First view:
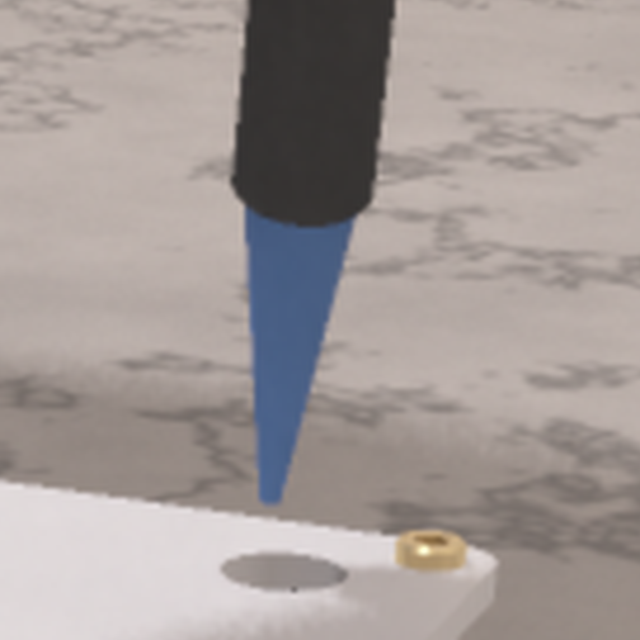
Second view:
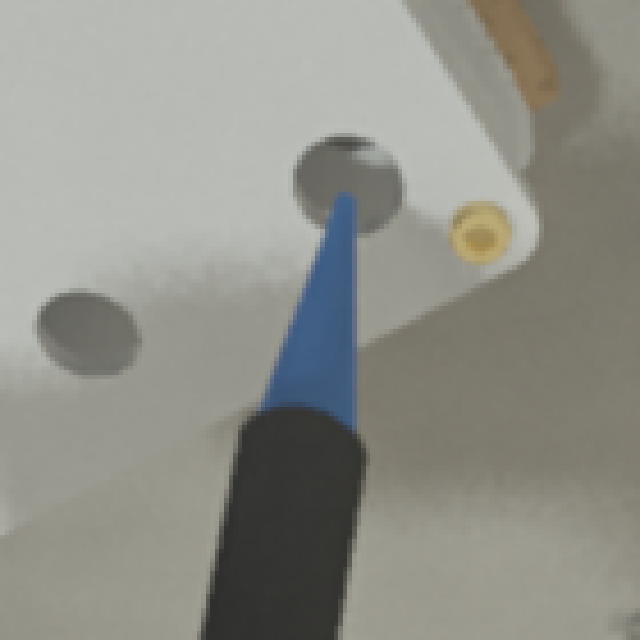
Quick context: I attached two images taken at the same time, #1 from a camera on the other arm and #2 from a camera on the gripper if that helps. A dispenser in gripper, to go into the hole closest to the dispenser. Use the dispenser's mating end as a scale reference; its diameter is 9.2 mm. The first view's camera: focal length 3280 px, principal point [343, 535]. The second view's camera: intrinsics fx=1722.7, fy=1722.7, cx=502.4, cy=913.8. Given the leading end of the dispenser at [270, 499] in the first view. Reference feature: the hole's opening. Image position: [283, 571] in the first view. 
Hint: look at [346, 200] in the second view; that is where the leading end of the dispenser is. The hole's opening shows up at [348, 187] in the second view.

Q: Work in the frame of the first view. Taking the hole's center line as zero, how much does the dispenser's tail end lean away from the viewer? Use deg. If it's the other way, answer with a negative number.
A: -14

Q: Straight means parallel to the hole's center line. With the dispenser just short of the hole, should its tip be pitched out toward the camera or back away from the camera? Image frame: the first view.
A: Out toward the camera

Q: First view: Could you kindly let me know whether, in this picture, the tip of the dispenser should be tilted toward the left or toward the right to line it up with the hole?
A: The tip should be tilted toward the right.

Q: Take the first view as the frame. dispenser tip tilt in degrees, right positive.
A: -3

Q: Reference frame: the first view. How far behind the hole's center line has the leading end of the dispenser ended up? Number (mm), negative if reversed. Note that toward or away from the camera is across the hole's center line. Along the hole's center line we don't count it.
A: 1.8
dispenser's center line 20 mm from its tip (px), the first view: [292, 284]
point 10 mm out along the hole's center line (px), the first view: [289, 455]
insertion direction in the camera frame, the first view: [-0.05, 0.96, 0.29]
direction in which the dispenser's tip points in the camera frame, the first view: [-0.10, 0.86, 0.50]
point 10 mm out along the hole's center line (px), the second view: [345, 250]
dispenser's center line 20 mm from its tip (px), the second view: [316, 372]
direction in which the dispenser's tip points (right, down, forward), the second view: [0.10, -0.92, 0.38]
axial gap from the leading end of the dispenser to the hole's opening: 5.7 mm
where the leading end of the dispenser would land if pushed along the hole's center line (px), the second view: [347, 165]
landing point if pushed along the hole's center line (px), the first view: [267, 564]
